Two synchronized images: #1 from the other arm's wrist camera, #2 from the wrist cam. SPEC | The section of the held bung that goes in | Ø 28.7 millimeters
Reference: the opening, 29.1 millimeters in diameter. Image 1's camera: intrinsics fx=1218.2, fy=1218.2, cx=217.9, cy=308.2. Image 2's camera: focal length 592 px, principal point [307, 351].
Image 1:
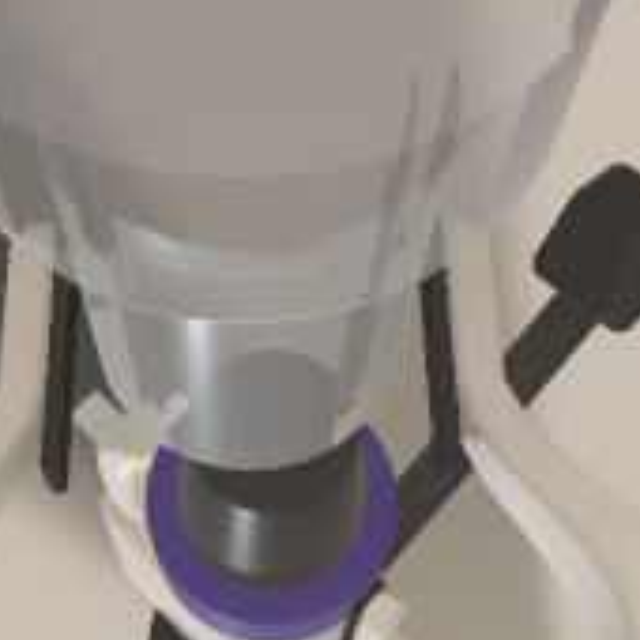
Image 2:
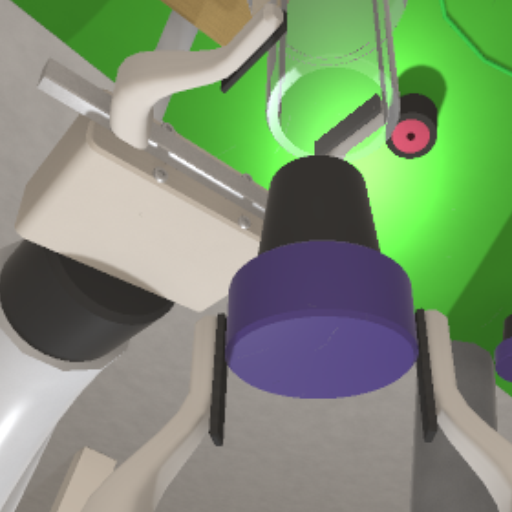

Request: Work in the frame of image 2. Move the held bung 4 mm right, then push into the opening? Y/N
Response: Yes. It's already straight, so go ahead.
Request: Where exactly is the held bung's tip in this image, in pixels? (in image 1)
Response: [273, 429]
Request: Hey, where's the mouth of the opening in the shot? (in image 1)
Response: [249, 326]
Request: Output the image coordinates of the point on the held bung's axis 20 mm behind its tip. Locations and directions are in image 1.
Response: [271, 475]
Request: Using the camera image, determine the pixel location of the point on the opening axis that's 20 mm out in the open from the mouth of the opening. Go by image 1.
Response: [250, 390]
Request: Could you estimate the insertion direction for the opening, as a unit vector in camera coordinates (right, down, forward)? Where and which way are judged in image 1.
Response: [-0.03, -0.44, -0.90]
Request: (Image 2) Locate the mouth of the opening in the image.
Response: [332, 115]
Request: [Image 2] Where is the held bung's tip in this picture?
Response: [317, 191]
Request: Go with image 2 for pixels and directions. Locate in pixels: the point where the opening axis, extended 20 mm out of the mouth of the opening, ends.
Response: [335, 172]
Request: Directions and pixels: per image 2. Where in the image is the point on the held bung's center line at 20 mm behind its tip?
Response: [319, 258]
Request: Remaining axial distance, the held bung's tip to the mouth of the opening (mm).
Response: 26 mm
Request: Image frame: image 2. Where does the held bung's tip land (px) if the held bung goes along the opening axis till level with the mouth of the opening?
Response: [316, 116]
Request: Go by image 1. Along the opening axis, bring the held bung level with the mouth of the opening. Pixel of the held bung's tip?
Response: [276, 350]
